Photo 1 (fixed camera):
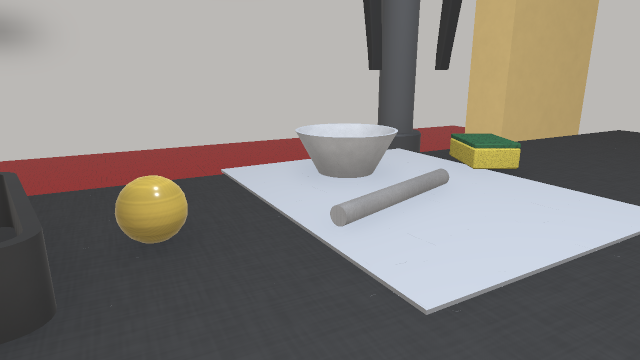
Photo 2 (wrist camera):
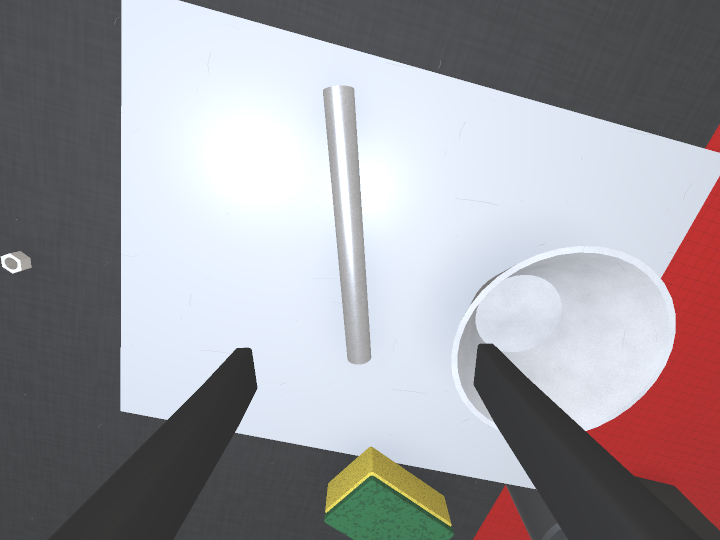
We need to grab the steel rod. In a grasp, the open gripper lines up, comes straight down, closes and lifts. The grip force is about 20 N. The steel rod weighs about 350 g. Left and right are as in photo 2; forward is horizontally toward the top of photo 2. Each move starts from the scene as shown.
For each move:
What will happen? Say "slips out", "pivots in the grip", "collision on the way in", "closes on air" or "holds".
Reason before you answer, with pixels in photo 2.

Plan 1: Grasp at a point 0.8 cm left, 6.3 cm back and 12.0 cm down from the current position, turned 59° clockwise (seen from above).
Open fingertips: (327, 306) and (376, 373)
Their height above the table: 0.4 cm
Way in: clear.
The fingers overlap it by 1.4 cm from their tips.
They meet a corner or a slope.
That's too steep for friction to hold.
Answer: slips out

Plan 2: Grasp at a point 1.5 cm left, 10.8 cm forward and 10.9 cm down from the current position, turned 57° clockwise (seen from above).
Open fingertips: (297, 15) and (369, 133)
Their height above the table: 1.5 cm
Way in: clear.
The fingers overlap it by 0.3 cm from their tips.
They meet a corner or a slope.
That's too steep for friction to hold.
Answer: slips out

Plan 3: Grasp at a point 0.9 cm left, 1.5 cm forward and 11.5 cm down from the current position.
Open fingertips: (298, 243) and (400, 241)
Their height above the table: 0.9 cm
Way in: clear.
The fingers overlap it by 0.9 cm from their tips.
Width at the pads: 1.8 cm
Once gripped, the pads press on it head-on.
Weight: about 350 g
Center of mass: (350, 241), 0.1 cm horizontally from the middle of where it's gripped
The pads can hold that.
Answer: holds
